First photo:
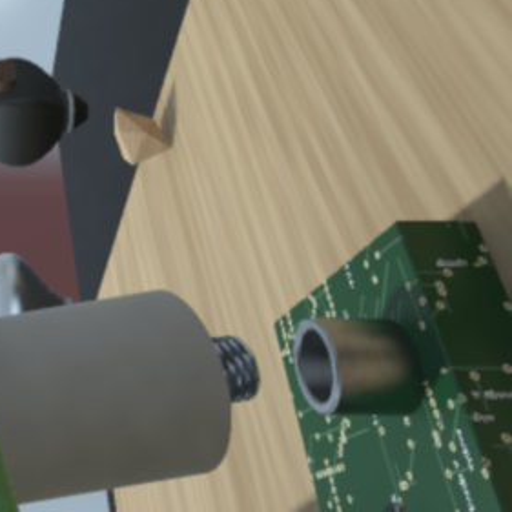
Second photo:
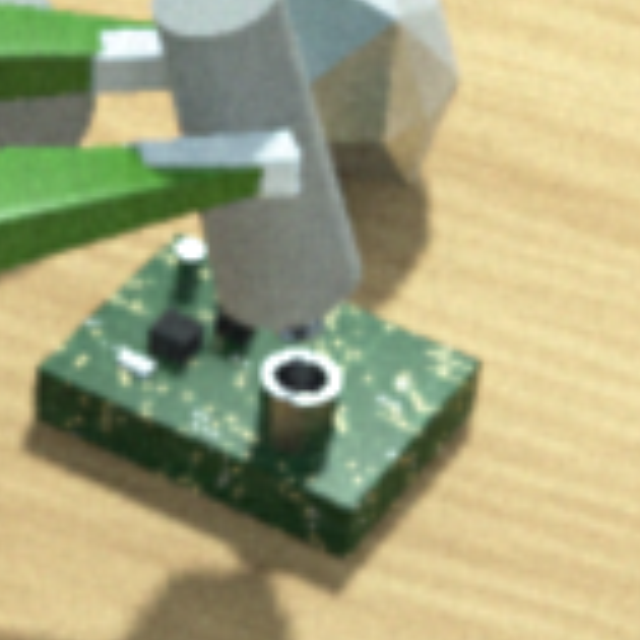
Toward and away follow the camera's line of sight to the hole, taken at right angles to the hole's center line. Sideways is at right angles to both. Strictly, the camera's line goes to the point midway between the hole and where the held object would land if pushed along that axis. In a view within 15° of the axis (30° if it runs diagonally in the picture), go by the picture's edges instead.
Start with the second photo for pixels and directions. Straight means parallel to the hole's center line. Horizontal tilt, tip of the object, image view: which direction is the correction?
Left

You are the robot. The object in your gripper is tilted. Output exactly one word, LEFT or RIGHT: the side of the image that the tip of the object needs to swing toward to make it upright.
LEFT

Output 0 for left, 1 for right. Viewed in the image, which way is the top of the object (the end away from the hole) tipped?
0

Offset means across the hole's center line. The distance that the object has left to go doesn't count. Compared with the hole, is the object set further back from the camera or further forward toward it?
Further forward

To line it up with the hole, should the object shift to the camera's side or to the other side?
the other side

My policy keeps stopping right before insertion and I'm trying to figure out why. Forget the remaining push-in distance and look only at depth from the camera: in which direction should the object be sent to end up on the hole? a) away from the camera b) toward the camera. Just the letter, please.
a

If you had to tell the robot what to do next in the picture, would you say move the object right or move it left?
I'd say move it right.

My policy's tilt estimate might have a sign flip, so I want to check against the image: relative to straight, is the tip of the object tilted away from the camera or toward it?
The tip is tilted away from the camera.

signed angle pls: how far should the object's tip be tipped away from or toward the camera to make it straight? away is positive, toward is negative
-6°
